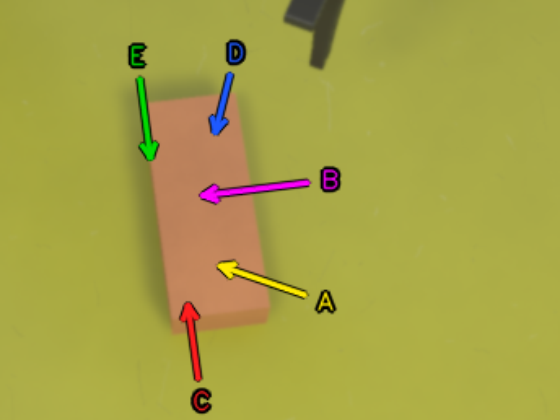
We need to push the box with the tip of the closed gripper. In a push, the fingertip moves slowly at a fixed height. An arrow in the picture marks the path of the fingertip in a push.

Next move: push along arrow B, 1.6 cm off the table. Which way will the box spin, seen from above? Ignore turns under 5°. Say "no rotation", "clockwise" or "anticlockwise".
anticlockwise

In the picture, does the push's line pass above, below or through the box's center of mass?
Above it
